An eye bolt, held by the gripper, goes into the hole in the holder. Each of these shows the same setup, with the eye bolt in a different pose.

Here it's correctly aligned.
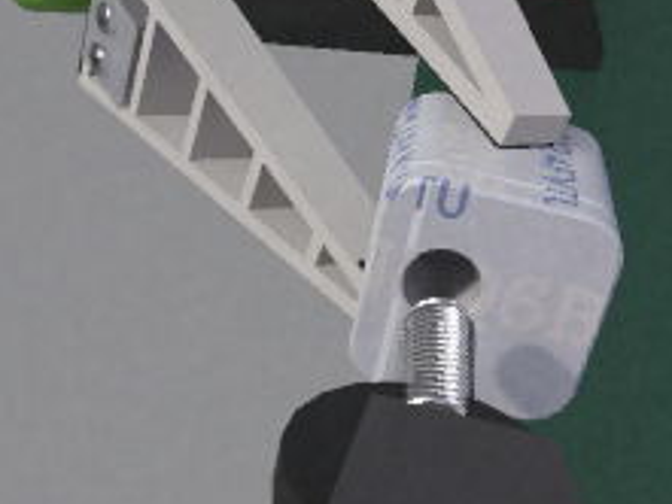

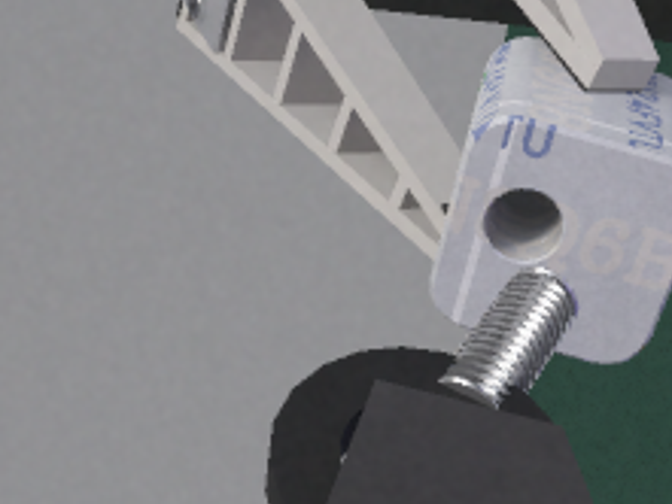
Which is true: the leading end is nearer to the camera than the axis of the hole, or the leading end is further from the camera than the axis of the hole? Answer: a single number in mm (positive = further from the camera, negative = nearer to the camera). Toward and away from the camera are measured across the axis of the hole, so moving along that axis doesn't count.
-0.8
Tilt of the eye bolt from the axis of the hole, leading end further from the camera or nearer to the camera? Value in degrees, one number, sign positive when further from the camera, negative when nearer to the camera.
-7.7
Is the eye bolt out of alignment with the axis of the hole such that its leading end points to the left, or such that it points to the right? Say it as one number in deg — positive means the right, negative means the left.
19.2

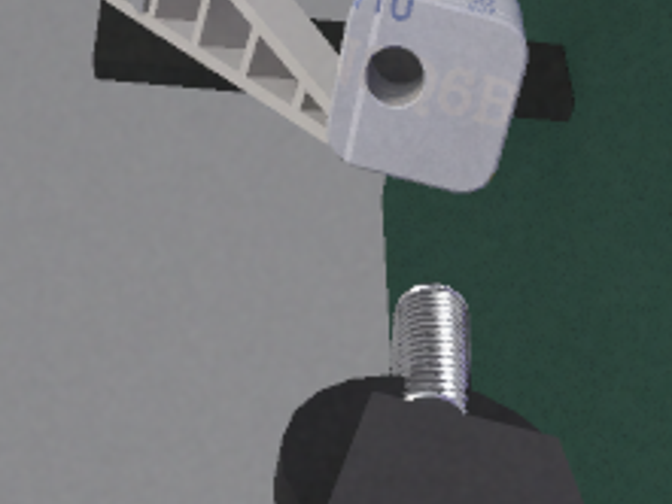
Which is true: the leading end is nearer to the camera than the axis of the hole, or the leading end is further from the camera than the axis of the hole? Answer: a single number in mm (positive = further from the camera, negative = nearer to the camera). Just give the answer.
5.3
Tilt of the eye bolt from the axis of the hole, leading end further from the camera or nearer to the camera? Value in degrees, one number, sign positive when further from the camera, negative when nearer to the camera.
-6.1
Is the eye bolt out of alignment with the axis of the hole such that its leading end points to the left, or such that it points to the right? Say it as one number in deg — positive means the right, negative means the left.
-1.7

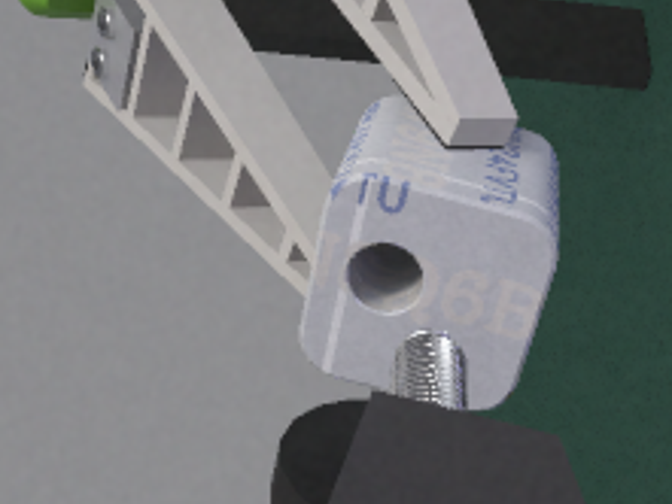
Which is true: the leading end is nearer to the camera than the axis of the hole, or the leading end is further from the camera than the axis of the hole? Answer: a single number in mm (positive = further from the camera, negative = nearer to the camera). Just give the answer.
0.5
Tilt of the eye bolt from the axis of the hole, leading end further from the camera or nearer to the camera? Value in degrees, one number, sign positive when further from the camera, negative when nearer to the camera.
6.7
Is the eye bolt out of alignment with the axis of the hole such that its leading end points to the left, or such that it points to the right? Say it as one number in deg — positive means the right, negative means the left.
-2.8
